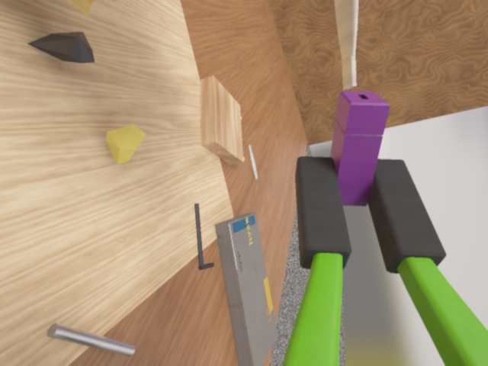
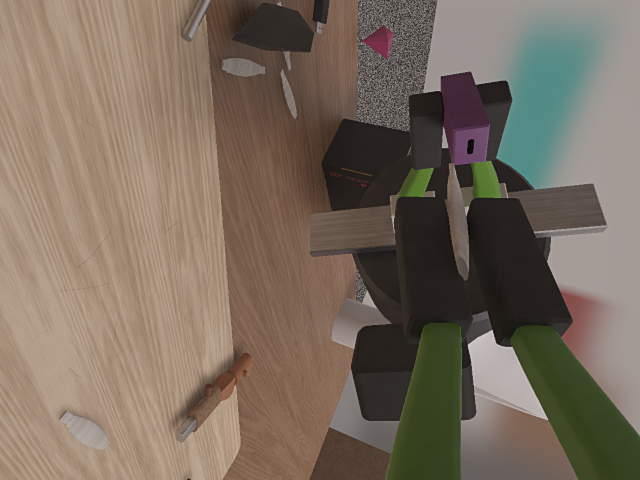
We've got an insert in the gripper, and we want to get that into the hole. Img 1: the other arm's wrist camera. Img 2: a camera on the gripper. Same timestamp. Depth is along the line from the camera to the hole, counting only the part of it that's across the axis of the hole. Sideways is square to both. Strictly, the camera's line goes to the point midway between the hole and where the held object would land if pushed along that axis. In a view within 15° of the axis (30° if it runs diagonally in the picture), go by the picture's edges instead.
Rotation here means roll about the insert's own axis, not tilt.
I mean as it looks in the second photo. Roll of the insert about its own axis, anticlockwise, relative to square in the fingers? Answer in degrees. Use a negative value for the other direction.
+20.7

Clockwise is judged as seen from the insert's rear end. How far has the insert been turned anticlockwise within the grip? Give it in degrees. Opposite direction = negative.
+20.7

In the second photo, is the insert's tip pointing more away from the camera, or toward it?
Away

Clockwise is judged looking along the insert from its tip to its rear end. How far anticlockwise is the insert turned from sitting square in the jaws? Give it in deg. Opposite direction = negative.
-20.7

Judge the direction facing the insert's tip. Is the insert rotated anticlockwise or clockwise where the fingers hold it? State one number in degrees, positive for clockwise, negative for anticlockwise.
+20.7
